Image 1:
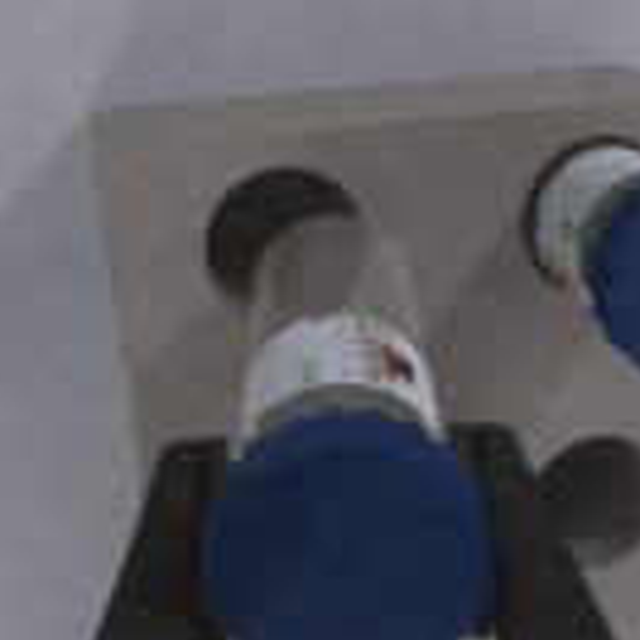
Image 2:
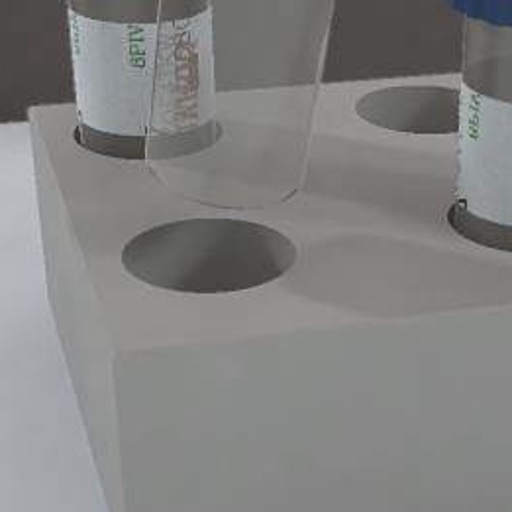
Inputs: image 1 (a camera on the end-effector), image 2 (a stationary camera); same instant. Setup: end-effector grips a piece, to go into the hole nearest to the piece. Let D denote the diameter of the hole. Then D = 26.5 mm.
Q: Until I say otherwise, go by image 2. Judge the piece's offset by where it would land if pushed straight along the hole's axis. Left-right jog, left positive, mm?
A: 3 mm

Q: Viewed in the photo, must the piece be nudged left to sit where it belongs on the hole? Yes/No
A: Yes

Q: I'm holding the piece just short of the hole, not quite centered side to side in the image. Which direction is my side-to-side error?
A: Rightward.

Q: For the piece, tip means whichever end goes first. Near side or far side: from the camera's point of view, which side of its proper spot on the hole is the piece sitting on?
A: Far side

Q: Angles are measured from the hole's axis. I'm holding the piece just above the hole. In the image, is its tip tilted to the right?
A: No

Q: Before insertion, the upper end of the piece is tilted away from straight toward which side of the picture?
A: Right

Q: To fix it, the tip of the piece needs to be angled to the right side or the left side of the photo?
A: It needs to be angled to the right side.

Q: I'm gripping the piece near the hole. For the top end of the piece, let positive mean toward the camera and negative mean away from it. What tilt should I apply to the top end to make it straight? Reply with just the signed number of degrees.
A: -8

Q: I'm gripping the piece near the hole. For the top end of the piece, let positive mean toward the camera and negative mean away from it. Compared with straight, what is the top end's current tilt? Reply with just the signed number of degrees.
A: 8
